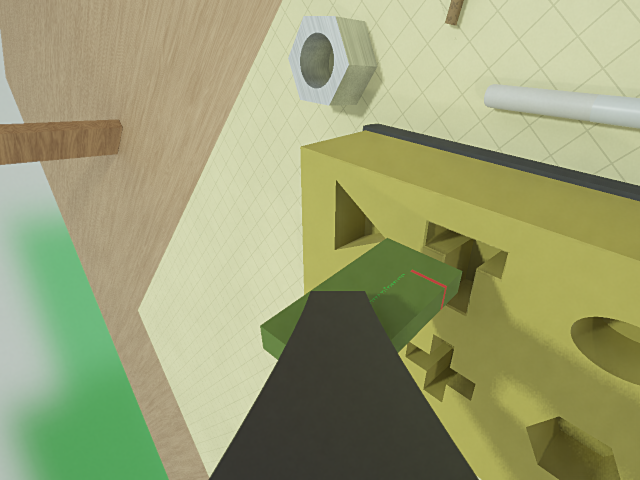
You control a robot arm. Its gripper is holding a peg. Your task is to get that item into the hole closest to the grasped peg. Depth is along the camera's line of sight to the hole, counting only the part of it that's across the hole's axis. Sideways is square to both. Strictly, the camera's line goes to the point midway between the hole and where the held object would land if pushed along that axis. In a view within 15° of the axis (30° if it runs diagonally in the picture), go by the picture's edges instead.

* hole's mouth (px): [457, 273]
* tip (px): [417, 286]
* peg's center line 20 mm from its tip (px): [381, 318]
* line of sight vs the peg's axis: 46 degrees
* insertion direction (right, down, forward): [0.73, -0.34, 0.60]
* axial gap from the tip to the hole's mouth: 13 mm
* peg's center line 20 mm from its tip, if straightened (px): [377, 313]
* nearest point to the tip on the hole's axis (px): [435, 288]
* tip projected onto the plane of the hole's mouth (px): [439, 272]
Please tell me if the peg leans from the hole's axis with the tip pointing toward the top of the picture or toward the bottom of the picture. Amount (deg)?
up, 6 degrees
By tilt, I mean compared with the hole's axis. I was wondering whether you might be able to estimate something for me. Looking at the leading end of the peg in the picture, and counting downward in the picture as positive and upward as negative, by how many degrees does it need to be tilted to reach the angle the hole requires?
+6°
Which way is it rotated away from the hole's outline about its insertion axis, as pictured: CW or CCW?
CW
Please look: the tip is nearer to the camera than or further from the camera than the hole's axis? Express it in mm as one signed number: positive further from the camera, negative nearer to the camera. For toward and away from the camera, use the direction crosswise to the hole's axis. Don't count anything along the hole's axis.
6
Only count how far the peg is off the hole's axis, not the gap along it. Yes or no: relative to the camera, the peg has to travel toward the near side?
Yes
